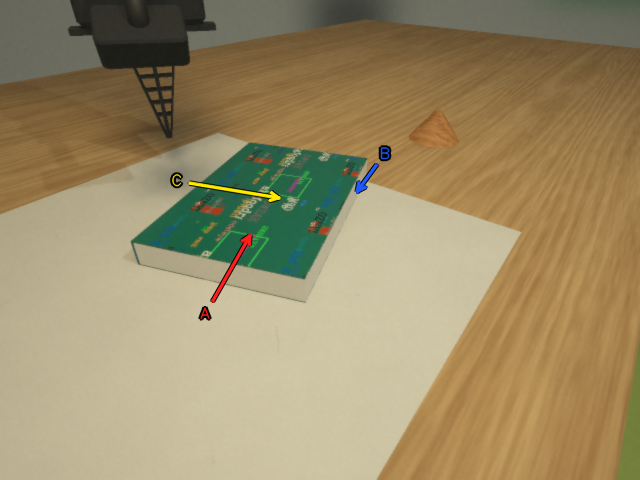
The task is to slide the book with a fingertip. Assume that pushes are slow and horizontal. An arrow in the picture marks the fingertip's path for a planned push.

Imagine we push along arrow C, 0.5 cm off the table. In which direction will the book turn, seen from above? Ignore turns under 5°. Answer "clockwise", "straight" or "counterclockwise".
clockwise
